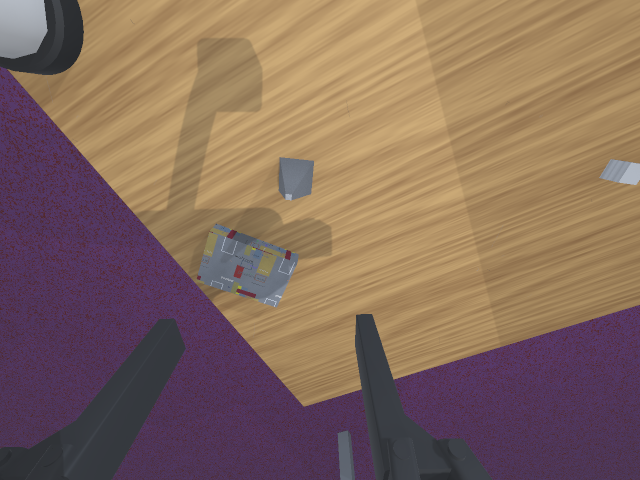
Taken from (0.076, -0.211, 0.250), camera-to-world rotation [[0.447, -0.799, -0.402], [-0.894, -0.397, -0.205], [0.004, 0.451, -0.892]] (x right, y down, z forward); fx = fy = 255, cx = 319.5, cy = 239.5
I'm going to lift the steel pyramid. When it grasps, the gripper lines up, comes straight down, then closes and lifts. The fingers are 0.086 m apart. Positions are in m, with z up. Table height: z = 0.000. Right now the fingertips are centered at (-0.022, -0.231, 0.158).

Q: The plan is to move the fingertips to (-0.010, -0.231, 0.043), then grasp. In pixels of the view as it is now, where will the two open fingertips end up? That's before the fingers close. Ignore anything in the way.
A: (247, 222) and (345, 220)

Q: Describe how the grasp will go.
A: The fingers miss it, and close on air.

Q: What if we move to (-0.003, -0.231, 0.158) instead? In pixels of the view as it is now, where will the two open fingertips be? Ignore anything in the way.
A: (190, 307) and (376, 303)

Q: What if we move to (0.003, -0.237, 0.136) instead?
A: (222, 275) and (382, 271)

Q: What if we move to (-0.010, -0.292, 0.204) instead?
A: (294, 465) and (532, 461)

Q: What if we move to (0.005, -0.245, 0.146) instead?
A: (231, 288) and (402, 284)

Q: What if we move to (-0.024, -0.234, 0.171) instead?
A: (172, 361) and (362, 356)

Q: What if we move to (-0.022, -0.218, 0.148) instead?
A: (164, 311) and (331, 307)

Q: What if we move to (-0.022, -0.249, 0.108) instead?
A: (242, 284) and (368, 281)

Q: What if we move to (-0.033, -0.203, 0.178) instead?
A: (83, 365) and (288, 361)
